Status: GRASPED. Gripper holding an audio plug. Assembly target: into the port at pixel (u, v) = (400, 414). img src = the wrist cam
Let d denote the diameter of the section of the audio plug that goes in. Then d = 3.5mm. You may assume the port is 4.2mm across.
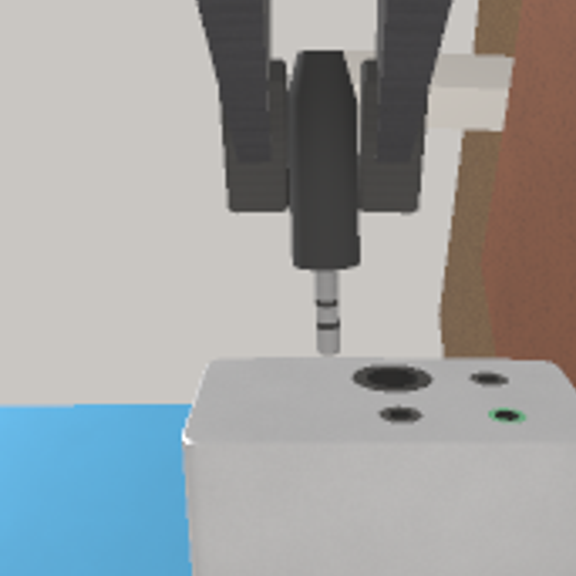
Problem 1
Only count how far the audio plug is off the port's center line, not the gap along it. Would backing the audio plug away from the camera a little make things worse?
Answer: No

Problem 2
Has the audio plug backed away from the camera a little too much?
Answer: No

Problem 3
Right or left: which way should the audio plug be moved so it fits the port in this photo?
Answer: right

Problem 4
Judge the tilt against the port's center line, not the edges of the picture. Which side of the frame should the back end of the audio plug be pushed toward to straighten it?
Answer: Right
